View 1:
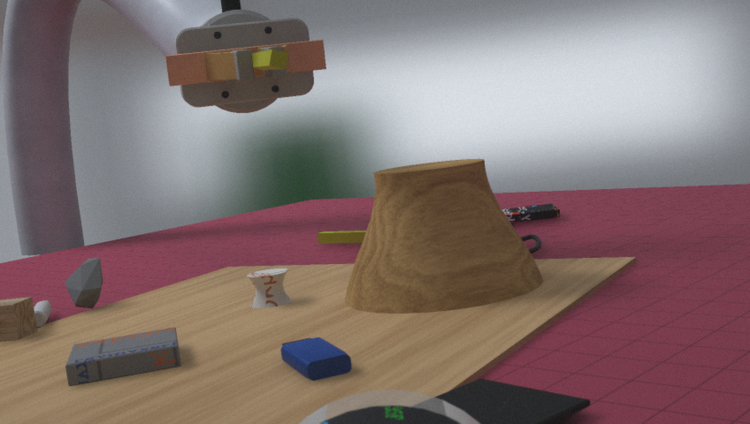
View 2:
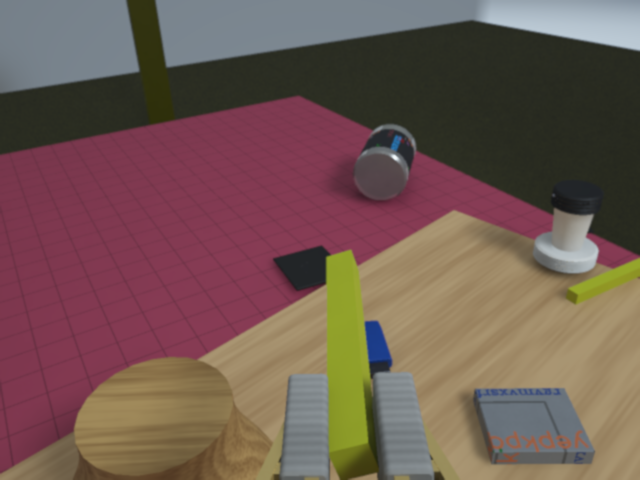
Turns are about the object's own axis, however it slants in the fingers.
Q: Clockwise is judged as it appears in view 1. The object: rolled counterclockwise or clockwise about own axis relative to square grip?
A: Clockwise
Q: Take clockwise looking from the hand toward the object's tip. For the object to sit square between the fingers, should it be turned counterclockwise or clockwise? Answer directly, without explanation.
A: Clockwise
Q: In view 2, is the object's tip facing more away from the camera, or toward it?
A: Away
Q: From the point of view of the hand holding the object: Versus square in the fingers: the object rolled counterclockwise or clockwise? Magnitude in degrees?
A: Counterclockwise, 17.3°
